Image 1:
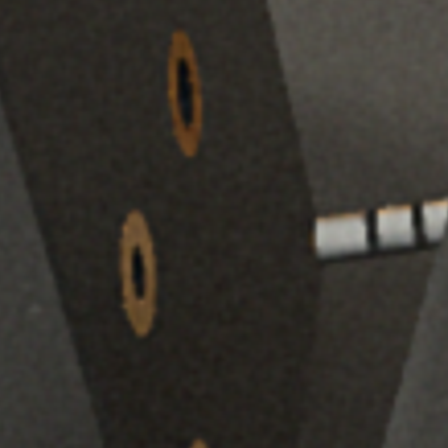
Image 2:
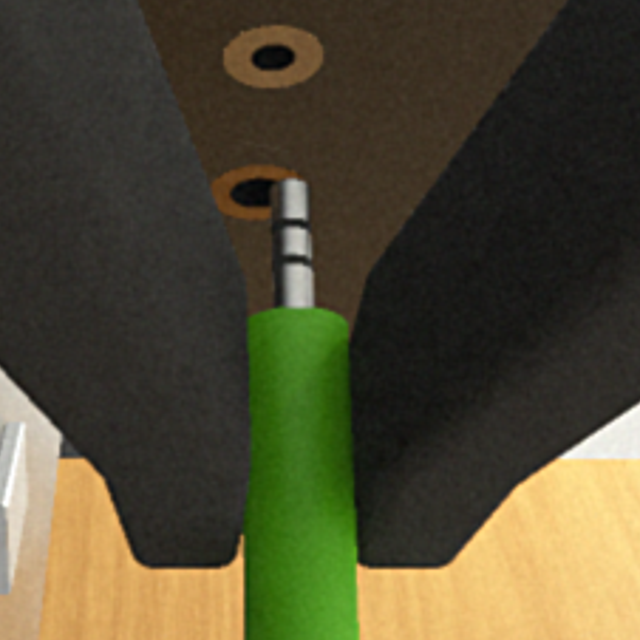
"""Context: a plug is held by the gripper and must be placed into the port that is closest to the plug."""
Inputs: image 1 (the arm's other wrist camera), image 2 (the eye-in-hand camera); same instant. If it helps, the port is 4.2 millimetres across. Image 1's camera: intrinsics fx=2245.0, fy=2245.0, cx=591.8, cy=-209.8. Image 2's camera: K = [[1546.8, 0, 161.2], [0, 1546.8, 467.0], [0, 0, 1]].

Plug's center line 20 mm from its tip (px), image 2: (295,393)
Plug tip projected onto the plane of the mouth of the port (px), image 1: (134,261)
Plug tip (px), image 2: (289,184)

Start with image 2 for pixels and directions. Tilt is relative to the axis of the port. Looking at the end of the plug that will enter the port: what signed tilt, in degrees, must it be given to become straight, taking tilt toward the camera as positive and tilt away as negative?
-3.5°

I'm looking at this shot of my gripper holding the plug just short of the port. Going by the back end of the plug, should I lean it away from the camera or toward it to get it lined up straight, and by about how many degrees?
Toward the camera, 3.5°
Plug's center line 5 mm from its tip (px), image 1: (378,233)
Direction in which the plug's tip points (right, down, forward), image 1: [-0.99, 0.14, -0.01]
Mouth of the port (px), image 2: (273,57)
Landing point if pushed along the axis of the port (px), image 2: (285,57)

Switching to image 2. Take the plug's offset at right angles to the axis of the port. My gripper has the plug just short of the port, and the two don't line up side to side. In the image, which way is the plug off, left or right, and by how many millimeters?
Right, 1.1 mm
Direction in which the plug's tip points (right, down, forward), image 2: [0.00, -0.95, 0.31]
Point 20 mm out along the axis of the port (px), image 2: (279,246)
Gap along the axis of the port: 13.7 mm
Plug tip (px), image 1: (313,242)
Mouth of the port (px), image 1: (138,272)
